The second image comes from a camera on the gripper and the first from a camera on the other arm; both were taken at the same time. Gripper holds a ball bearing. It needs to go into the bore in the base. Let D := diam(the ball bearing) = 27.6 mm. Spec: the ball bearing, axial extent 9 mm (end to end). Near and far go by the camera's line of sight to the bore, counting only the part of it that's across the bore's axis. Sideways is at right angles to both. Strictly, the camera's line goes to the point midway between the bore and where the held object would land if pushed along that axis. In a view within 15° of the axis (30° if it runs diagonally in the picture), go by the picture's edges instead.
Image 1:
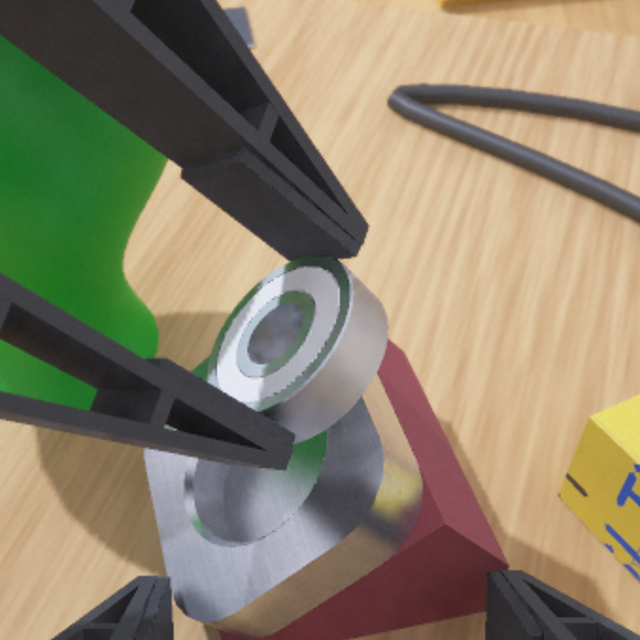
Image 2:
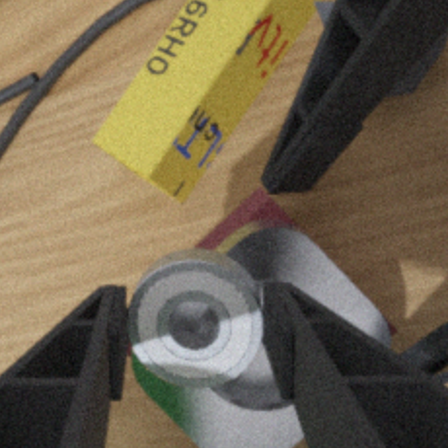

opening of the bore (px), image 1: (252, 457)
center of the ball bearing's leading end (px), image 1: (311, 364)
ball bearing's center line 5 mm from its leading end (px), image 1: (290, 347)
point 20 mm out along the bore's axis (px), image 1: (162, 404)
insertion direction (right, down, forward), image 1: [0.67, 0.36, 0.65]
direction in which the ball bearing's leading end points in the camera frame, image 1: [0.67, 0.44, 0.60]
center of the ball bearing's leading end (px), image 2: (196, 310)
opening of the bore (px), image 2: (262, 346)
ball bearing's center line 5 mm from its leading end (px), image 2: (194, 319)
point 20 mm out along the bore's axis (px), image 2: (276, 384)
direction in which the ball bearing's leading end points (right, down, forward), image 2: [0.16, -0.23, 0.96]
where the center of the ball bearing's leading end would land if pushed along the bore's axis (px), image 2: (195, 305)
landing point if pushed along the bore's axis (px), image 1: (326, 375)

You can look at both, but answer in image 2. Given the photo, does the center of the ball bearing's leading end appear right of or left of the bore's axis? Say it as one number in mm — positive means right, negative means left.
-12.1

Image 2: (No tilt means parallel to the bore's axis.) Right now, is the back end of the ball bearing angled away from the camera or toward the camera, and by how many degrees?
Away from the camera, 1.9 degrees

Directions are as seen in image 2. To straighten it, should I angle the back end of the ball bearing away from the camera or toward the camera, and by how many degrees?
Toward the camera, 1.9 degrees

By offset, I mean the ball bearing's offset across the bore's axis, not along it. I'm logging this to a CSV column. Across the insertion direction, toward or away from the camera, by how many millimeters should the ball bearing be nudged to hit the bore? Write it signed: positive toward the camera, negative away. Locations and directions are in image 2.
-12.5

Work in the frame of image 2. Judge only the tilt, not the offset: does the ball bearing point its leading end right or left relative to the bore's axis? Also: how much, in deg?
right, 5.3 deg

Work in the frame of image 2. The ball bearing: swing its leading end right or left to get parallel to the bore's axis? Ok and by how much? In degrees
left, 5.3 deg
